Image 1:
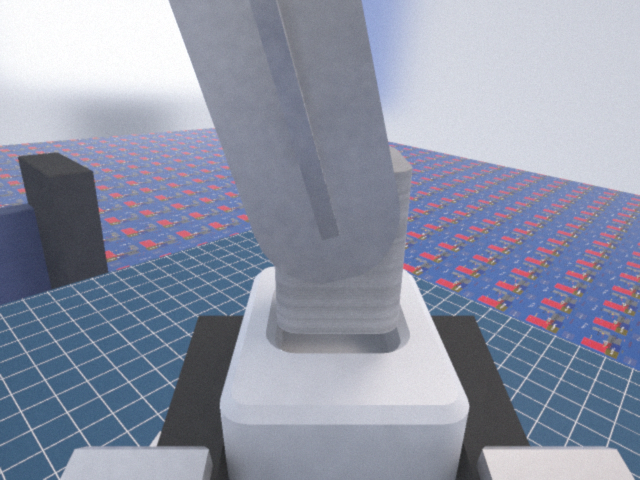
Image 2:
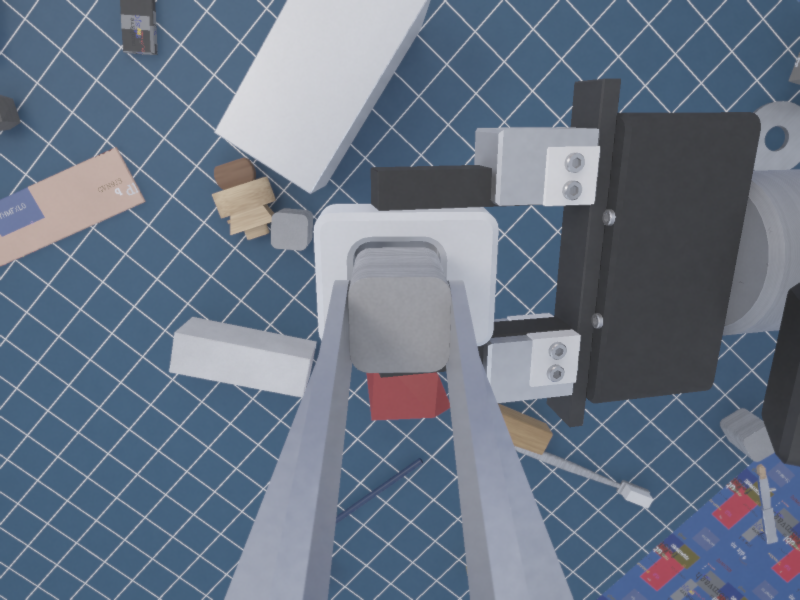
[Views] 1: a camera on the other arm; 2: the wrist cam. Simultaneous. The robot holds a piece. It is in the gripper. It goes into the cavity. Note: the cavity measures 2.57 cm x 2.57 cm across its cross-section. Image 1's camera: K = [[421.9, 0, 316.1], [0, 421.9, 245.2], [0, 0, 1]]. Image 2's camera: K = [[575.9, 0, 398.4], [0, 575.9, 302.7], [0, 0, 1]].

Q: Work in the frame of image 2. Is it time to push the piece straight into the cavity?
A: Yes. It's lined up and straight, so guide it straight in.
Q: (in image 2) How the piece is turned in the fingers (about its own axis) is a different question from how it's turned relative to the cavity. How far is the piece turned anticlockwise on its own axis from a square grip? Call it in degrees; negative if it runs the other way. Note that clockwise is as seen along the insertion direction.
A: 0
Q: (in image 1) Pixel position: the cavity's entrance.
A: (336, 311)
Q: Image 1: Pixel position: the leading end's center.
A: (335, 300)
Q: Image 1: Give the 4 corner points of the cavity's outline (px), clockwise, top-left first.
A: (282, 283), (385, 283), (406, 347), (272, 347)
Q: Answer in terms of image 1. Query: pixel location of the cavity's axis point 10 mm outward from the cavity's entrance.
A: (337, 270)
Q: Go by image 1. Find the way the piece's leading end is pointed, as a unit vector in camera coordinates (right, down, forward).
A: [0.00, 0.92, 0.40]
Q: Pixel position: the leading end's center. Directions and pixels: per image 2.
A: (397, 288)
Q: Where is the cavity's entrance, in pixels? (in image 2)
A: (397, 285)
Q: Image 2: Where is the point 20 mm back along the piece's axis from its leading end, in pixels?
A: (398, 310)
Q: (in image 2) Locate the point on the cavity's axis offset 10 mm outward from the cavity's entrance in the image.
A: (397, 295)
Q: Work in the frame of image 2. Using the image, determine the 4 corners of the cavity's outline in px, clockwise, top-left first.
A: (352, 242), (441, 242), (439, 325), (354, 326)
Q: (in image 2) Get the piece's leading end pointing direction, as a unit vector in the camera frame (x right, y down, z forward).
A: [-0.02, -0.31, 0.95]
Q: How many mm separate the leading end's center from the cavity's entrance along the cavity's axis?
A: 2.6 mm
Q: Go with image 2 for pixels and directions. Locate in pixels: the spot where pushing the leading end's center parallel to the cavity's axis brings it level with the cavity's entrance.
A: (397, 285)
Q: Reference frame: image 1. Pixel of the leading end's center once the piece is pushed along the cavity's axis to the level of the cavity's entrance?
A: (335, 311)
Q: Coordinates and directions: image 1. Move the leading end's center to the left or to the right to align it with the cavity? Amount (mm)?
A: 0.1 mm right
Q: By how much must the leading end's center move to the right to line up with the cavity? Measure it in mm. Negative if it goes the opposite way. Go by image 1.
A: 0.1
